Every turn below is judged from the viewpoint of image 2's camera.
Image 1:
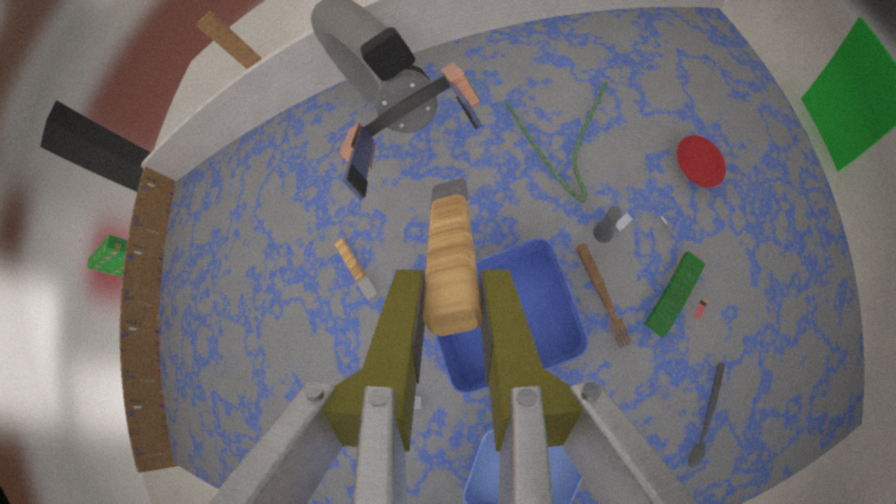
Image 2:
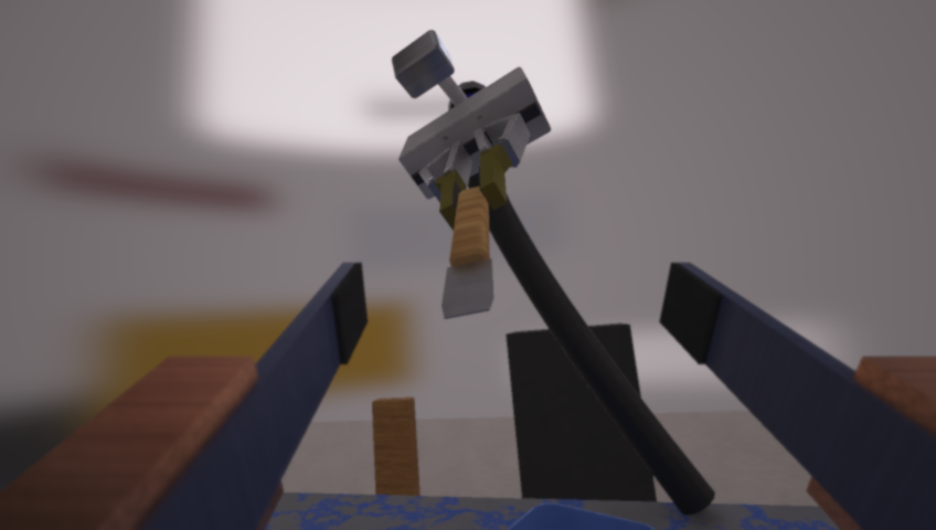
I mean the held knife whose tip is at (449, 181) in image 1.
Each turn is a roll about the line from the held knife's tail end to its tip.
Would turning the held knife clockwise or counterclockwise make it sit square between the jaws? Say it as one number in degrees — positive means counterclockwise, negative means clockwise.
16
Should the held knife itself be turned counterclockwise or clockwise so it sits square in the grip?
Counterclockwise
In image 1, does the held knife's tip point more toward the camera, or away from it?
Away
